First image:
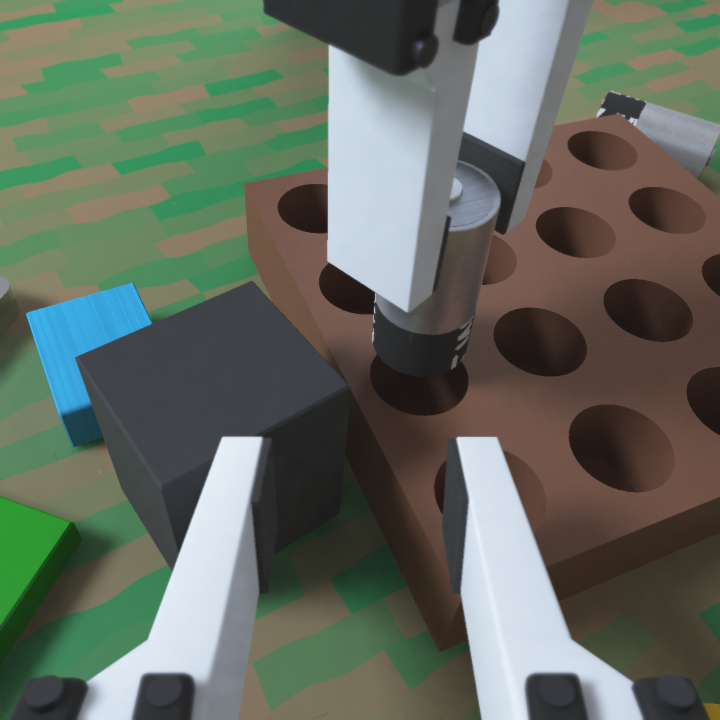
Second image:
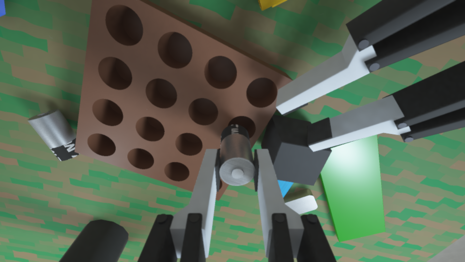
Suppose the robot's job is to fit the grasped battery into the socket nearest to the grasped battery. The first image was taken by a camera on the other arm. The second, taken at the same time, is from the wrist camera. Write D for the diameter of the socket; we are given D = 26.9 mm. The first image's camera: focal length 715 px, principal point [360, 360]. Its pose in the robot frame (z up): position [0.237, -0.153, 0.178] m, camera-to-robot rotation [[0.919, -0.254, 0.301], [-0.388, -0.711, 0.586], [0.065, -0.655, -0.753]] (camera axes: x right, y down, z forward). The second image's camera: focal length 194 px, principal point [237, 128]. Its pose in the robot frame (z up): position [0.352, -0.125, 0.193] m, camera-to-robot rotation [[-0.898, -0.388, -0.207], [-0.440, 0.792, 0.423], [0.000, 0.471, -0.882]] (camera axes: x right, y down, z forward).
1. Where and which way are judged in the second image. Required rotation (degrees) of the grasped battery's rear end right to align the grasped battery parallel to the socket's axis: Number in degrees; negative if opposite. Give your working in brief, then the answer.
Tip at [234, 136]
50 mm back along its center line: [237, 172]
If it were straight, that would be at [234, 172]
The difference has a component of 3.4 px right
At about 1.41 px/mm, that's 3.4 / 1.41 = 2.4 mm
Its rear end leans asin(2.4 / 50) = 3° that way, so its tip points left
=> -3

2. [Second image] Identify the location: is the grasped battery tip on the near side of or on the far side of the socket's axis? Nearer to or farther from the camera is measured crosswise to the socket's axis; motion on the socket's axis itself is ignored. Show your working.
The second image: tip at [234, 136], socket at [241, 128]
The first image: tip at [419, 340], socket at [419, 375]
Let g be the gap along the axis, d the offset away from the second image's camera, and s the offset to the right in the second image
s ≈ -6.4 mm
In the second image it looks 7.1 mm out along the axis: 0.48 g + 0.88 d + 0.03 s = 7.1
In the first image it looks -1.8 mm across the axis (right is positive): -0.88 d - 0.48 s = -1.8
Solving: g = 5.0 mm, d = 5.5 mm
=> Far side

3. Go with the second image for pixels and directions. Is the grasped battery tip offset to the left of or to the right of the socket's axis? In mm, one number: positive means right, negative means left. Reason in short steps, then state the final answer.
Tip at [234, 136], socket at [241, 128]
Gap along the axis ≈ 5.0 mm
Pushed straight in, it lands at [234, 133]
Its miss has a component of 6.7 px left
Scale that way ≈ 1.05 px/mm
Offset = 6.7 / 1.05 = 6.4 mm
=> -6.4
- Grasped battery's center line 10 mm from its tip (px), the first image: [423, 315]
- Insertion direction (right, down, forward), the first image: [-0.07, 0.66, 0.75]
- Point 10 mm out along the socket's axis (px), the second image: [241, 134]
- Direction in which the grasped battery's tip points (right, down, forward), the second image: [-0.05, -0.47, 0.88]
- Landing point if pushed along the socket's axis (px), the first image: [417, 352]
